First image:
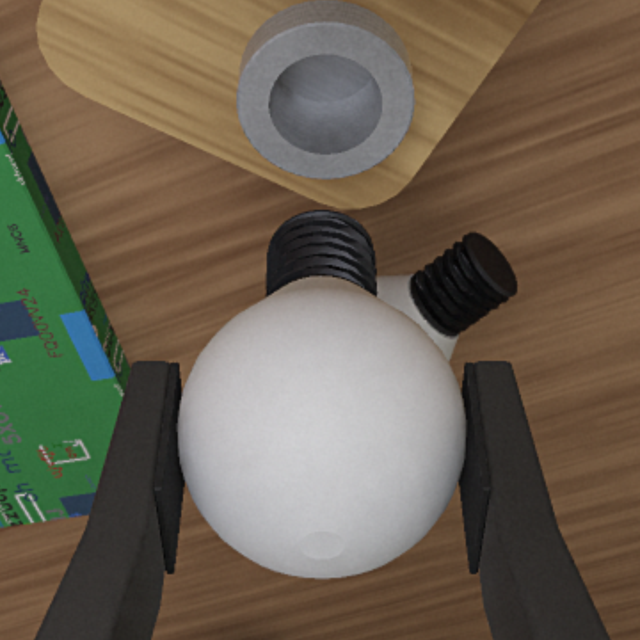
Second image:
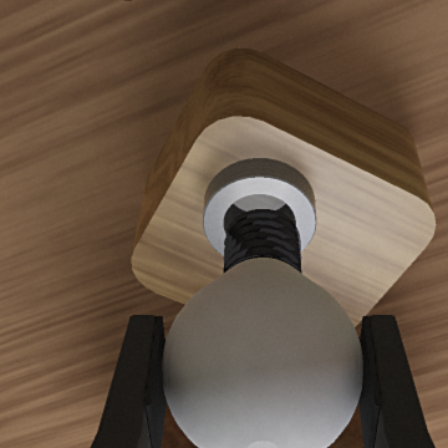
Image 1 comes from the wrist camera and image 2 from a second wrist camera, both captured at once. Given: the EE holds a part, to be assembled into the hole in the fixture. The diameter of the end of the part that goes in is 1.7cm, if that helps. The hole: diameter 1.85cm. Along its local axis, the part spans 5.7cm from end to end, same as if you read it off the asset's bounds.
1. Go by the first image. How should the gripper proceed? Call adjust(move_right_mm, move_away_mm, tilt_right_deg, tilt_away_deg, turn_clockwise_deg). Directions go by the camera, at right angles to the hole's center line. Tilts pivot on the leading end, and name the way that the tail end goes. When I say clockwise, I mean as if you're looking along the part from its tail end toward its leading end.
adjust(0.8, -12.9, 0, 1, 0)
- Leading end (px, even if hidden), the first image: [321, 251]
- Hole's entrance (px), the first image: [325, 106]
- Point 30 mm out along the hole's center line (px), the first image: [326, 215]
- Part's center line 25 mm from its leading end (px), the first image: [321, 359]
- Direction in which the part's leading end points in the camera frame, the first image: [0.00, -0.66, 0.75]
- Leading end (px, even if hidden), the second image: [262, 237]
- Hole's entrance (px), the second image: [259, 224]
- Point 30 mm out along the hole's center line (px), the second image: [259, 304]
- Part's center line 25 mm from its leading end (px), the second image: [262, 316]
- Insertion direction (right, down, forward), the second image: [0.00, -0.68, 0.74]
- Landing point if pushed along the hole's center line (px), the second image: [262, 181]
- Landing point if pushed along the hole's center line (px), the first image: [321, 172]
